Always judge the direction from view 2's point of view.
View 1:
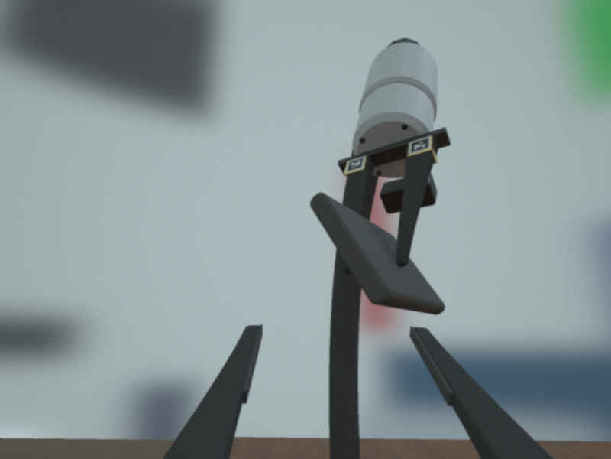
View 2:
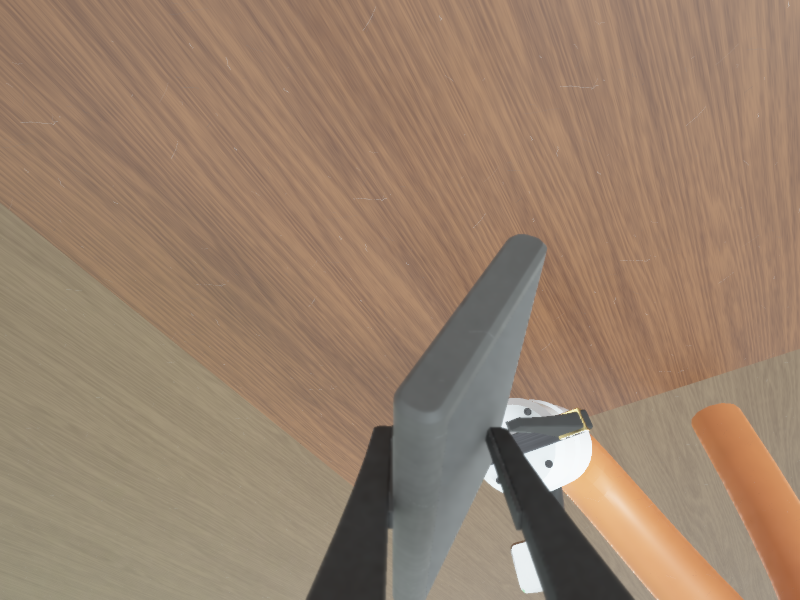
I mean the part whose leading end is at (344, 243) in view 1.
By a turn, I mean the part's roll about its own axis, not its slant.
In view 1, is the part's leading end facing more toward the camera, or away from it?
toward

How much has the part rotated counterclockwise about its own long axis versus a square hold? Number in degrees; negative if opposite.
-30
